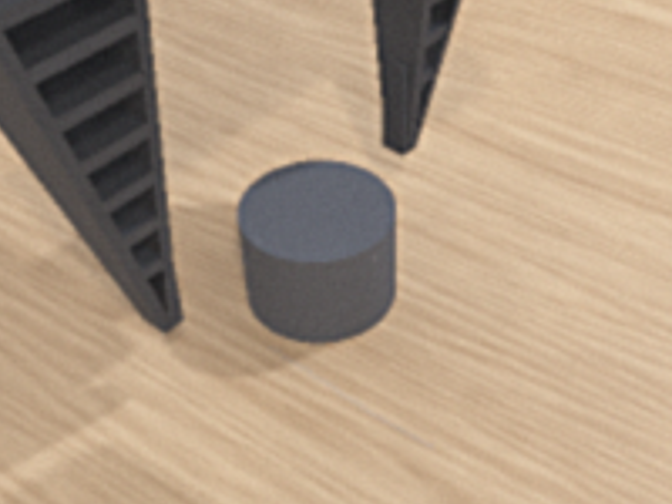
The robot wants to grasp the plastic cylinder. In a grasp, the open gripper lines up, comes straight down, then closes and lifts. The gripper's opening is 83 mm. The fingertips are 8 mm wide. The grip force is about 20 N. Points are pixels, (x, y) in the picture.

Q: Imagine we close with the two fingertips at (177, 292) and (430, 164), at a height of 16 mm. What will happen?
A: It's held firmly, and lifts cleanly.
